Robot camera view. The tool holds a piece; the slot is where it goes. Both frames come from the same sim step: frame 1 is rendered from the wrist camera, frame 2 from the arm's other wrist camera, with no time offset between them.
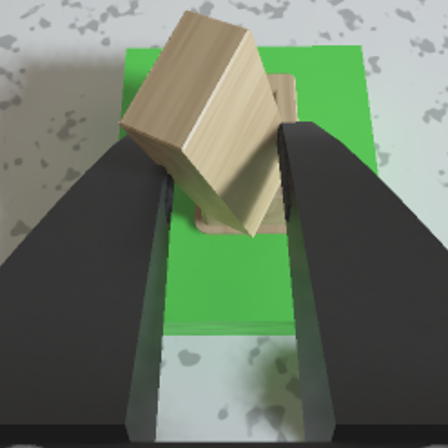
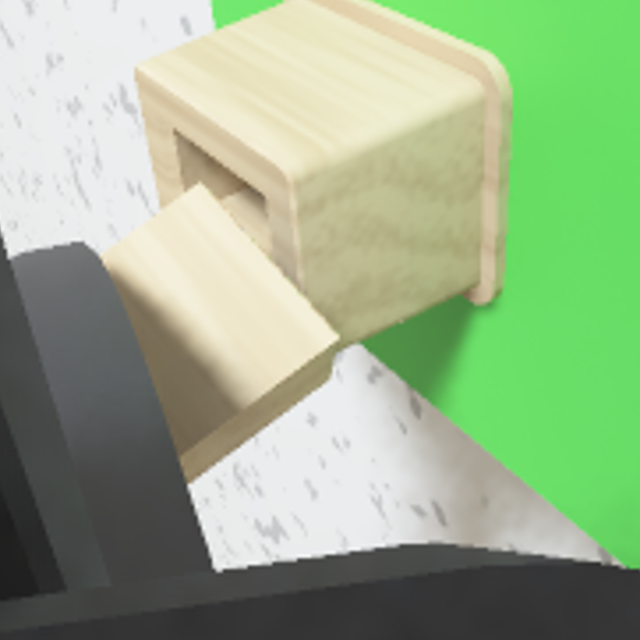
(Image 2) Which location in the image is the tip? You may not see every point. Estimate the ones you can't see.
(269, 280)
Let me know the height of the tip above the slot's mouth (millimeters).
2.4
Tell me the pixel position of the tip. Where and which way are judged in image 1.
(251, 187)
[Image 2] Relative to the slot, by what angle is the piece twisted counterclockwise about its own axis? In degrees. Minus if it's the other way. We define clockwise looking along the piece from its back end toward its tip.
-28.7
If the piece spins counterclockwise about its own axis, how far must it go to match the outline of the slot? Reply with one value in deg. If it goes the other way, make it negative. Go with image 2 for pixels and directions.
28.7
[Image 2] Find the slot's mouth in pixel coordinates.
(216, 210)
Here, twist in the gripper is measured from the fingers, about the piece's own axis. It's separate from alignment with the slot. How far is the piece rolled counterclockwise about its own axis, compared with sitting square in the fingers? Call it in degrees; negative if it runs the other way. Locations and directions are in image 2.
-28.5
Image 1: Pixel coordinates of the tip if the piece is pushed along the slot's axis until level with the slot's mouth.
(251, 191)
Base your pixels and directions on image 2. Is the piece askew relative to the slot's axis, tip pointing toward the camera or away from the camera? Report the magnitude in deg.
6.0 degrees toward
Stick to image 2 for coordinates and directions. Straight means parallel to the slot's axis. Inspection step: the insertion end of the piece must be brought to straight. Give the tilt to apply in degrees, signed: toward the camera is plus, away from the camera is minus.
-6.0°
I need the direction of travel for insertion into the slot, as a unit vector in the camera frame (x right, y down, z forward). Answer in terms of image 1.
[0.02, 0.41, 0.91]
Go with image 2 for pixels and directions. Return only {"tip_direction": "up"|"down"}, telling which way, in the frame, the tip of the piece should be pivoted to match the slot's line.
{"tip_direction": "down"}
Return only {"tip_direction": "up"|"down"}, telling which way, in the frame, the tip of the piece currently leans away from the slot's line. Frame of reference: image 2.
{"tip_direction": "up"}
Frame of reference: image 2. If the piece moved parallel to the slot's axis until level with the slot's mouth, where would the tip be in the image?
(291, 270)
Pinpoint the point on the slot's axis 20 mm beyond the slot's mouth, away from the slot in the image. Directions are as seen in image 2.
(45, 286)
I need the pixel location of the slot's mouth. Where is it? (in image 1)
(248, 132)
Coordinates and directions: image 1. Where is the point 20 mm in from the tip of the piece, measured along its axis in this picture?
(231, 153)
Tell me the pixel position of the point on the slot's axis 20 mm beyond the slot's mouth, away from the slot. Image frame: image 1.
(252, 87)
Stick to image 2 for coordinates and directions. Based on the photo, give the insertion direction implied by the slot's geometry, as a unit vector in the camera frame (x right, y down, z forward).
[0.89, -0.42, 0.16]
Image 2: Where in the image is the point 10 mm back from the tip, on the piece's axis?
(184, 343)
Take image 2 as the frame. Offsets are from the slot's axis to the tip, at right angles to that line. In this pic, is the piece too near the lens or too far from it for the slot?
Too near
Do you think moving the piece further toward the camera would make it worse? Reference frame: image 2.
Yes
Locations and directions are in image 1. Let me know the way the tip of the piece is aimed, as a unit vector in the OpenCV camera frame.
[0.25, 0.37, 0.90]
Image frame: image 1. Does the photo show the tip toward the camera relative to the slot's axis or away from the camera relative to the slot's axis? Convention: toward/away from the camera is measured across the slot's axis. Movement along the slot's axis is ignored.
toward
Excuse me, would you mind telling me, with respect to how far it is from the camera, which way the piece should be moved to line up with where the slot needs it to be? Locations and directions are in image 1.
Farther from the camera
